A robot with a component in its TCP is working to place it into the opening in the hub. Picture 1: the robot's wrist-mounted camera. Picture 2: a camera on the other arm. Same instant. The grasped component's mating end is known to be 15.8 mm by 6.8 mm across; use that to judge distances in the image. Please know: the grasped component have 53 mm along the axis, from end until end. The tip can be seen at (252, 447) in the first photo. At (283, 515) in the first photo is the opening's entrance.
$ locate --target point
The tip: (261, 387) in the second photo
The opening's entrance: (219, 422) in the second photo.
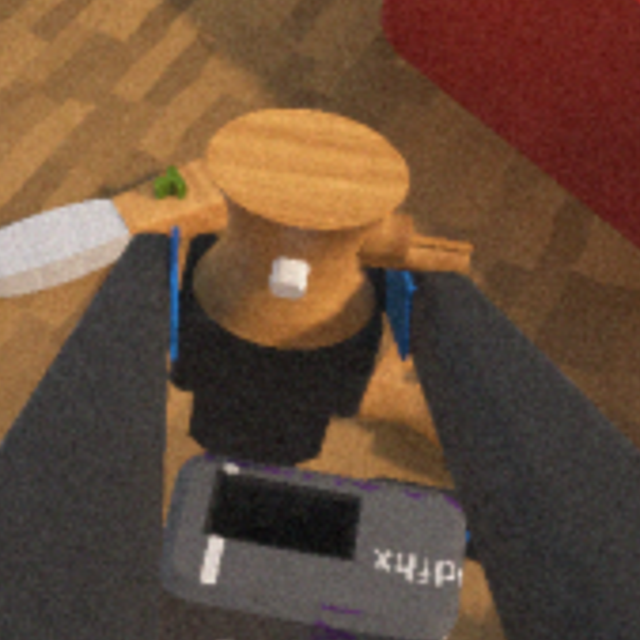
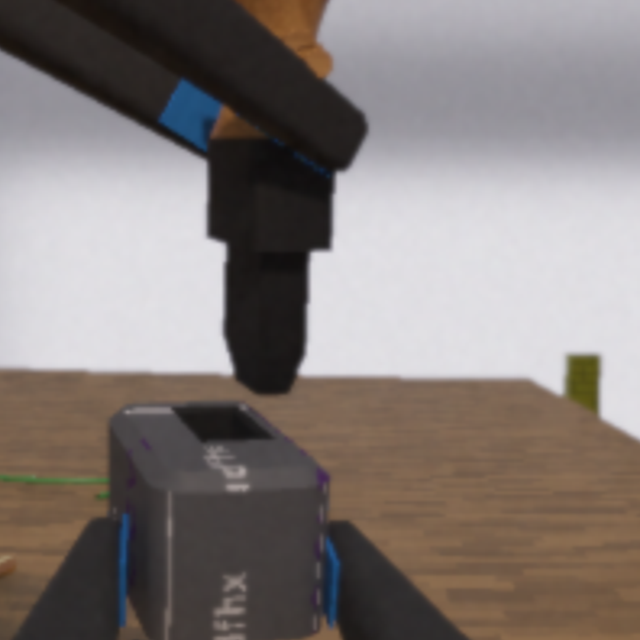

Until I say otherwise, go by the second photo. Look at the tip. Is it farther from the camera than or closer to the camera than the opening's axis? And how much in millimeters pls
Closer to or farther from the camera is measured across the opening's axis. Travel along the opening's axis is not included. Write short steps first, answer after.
The second photo: tip at (261, 387), opening at (219, 422)
The first photo: tip at (252, 447), opening at (283, 515)
Let g be the gap along the axis, d the offset away from the second photo's camera, and s the offset to the right in the second photo
s ≈ 5.3 mm
In the second photo it looks 4.9 mm out along the axis: 0.97 g + 0.24 d = 4.9
In the first photo it looks -5.9 mm across the axis (right is positive): -0.98 d + 0.21 s = -5.9
Solving: g = 3.3 mm, d = 7.2 mm
=> Farther, 7.2 mm
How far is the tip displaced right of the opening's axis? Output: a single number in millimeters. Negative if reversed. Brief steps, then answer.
Tip at (261, 387), opening at (219, 422)
Gap along the axis ≈ 3.3 mm
Pushed straight in, it lands at (260, 410)
Its miss has a component of 40.2 px right
Scale that way ≈ 7.53 px/mm
Offset = 40.2 / 7.53 = 5.3 mm
=> 5.3
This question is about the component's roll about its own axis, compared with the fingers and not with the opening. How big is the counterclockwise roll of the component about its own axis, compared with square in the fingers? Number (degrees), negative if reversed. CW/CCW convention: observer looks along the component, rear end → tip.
-9
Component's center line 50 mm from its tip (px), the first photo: (304, 186)
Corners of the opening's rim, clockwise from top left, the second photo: (175, 408), (232, 406), (268, 437), (205, 440)
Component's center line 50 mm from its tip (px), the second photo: (272, 13)
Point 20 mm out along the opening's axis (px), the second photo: (224, 268)
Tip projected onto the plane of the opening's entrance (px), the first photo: (249, 459)
